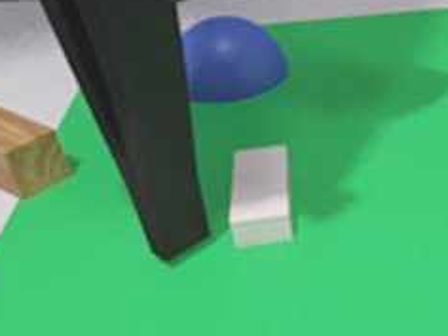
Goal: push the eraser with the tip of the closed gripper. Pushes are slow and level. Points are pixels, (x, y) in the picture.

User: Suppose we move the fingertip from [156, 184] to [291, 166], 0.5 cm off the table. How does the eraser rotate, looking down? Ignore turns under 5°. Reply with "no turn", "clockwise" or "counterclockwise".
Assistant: clockwise
